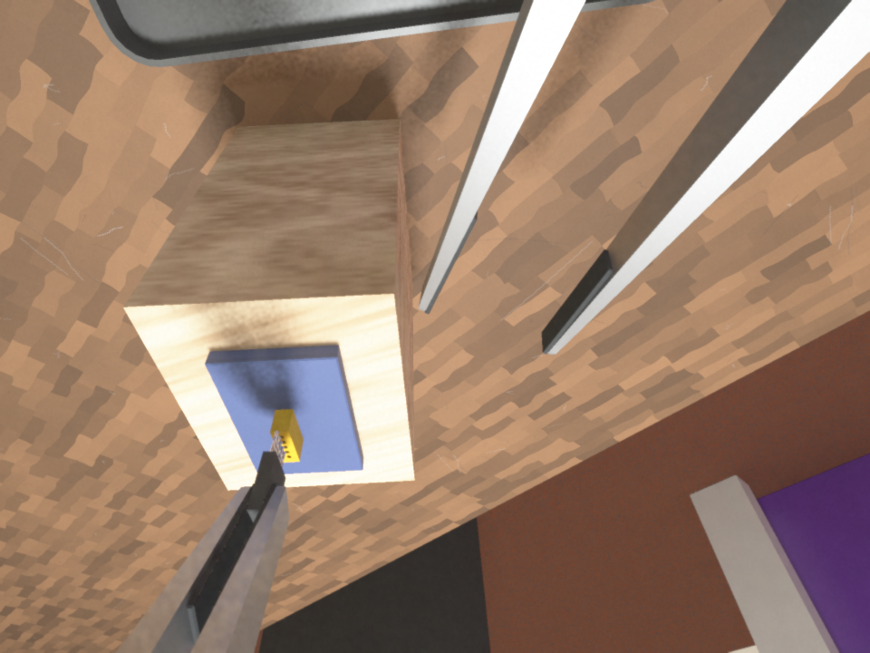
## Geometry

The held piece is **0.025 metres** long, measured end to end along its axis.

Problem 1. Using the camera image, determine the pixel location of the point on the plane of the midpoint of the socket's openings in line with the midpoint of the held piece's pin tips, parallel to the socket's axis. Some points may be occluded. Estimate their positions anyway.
(282, 434)

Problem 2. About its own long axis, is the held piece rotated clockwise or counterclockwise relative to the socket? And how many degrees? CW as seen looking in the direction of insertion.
Clockwise, 2 deg

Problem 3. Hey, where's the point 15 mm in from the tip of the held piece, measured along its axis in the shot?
(268, 489)

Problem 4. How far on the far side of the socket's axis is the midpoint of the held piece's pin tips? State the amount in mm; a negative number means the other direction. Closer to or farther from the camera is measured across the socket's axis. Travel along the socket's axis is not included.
-6.5

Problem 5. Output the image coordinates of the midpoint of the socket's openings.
(285, 447)

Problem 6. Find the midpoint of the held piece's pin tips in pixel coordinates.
(280, 442)

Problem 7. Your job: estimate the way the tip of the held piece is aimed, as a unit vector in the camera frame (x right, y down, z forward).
[0.00, -0.69, 0.73]

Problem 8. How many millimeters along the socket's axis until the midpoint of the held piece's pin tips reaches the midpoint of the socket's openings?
2.8 mm

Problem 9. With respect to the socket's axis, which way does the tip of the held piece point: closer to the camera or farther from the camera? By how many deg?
Closer, 2 deg

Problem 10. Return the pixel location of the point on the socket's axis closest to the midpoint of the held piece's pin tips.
(283, 455)
